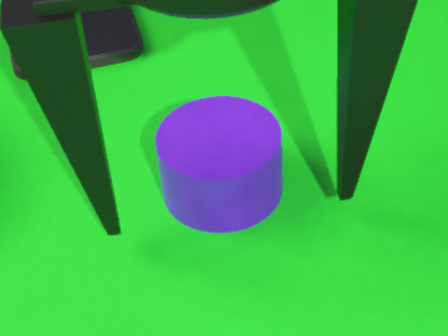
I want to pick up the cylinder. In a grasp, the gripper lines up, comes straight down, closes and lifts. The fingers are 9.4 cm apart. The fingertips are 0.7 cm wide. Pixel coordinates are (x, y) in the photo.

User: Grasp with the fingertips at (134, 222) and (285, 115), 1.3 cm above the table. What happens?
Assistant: It's held firmly, and lifts cleanly.
